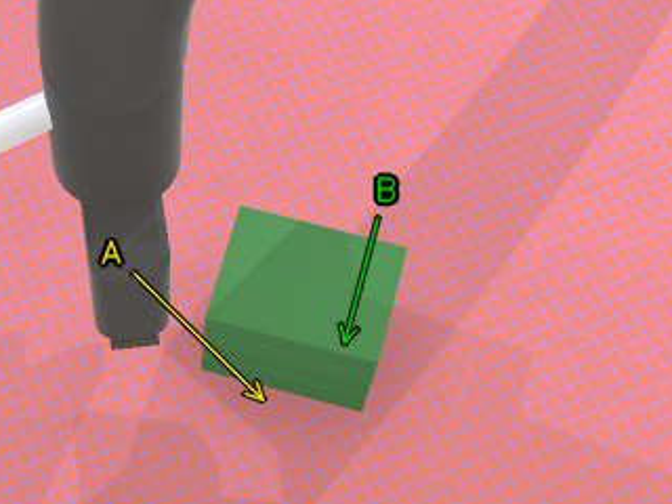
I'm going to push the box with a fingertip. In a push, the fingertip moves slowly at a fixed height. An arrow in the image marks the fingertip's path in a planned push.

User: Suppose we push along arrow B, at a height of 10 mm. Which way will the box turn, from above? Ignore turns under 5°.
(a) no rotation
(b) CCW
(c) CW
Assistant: c
